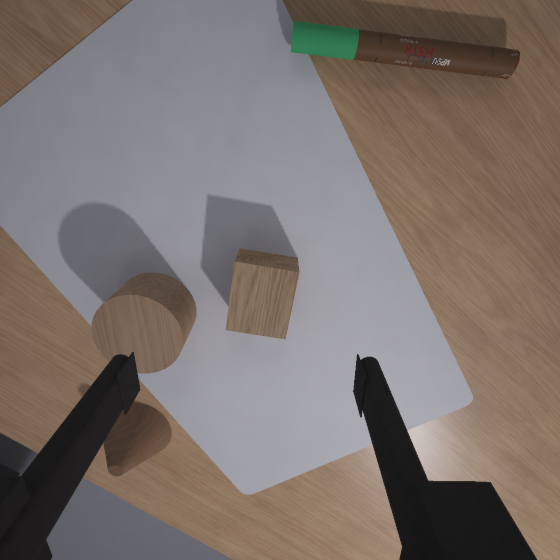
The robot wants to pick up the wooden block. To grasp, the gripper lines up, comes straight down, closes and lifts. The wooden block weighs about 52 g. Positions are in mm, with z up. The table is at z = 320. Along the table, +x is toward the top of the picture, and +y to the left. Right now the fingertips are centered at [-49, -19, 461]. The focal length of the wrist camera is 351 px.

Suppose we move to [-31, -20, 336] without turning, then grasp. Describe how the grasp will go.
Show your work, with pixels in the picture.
Open fingertips: [199, 248] and [326, 249]
Their height above the table: 16 mm
Way in: clear.
The fingers overlap it by 17 mm from their tips.
They meet a corner or a slope.
That's too steep for friction to hold.
Answer: It slips out as the fingers close.

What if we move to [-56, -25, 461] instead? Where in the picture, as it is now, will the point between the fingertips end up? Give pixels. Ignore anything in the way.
[260, 385]

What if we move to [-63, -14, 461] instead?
[236, 397]

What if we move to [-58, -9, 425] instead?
[234, 345]

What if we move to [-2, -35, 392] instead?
[284, 228]

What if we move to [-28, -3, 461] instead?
[205, 330]

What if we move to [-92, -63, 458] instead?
[341, 442]
